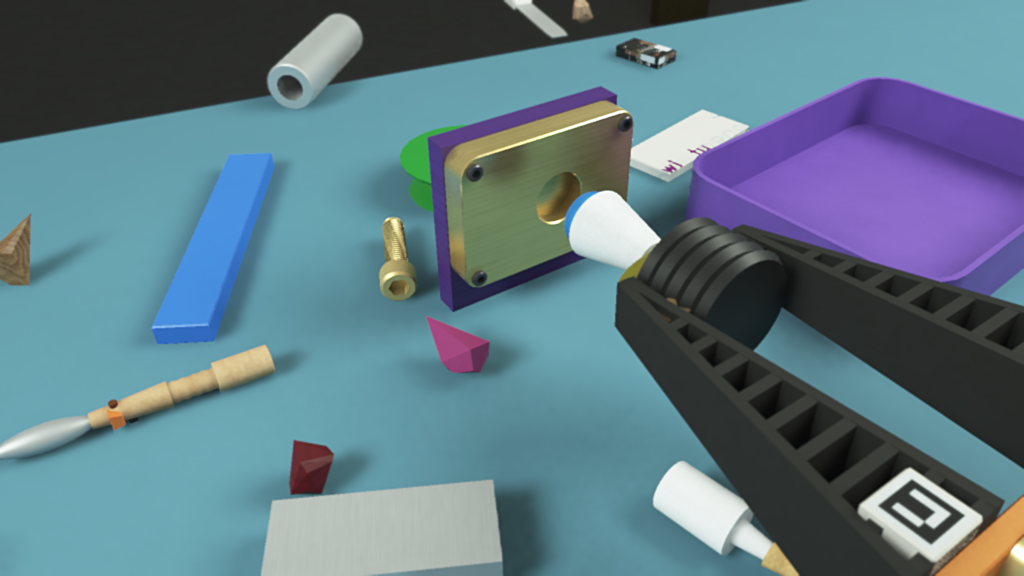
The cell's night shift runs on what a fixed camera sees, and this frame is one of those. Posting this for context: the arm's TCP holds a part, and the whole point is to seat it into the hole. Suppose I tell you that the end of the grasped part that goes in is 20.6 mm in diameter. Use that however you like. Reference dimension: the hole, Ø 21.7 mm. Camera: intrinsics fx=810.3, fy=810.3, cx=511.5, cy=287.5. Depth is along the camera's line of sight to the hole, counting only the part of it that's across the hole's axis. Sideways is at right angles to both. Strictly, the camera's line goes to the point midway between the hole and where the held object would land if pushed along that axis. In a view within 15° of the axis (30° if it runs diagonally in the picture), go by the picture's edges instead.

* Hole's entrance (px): (559, 198)
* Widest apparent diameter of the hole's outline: 55 px
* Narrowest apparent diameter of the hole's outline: 37 px
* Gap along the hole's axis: 26.1 mm

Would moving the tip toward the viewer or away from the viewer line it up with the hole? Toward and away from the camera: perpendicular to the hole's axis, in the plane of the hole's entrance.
Away

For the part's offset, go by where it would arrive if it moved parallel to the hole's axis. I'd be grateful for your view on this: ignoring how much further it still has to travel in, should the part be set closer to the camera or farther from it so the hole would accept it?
farther
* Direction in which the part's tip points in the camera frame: [-0.58, -0.46, 0.67]

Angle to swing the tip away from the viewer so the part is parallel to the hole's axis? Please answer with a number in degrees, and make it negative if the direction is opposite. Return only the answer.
0
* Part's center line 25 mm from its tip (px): (631, 245)

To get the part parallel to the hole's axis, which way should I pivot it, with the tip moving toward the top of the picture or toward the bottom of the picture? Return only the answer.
Up
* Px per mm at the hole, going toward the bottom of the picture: 2.5
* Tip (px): (585, 216)
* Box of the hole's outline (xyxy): [537, 173, 581, 222]
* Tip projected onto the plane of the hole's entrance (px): (544, 186)
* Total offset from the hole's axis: 10.8 mm
